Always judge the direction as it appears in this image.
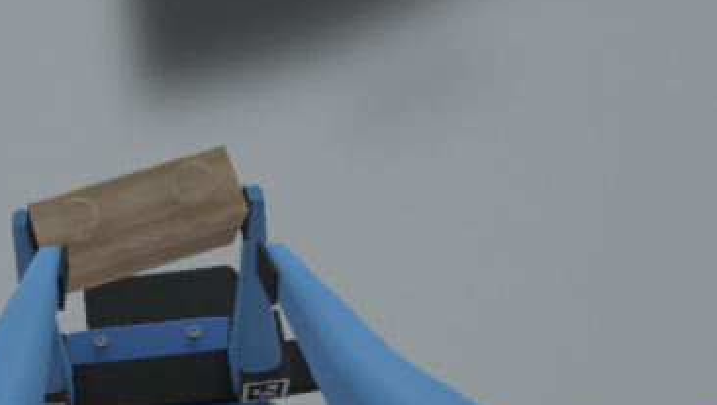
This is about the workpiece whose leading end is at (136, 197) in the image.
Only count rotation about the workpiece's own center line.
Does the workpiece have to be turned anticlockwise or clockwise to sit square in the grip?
Clockwise
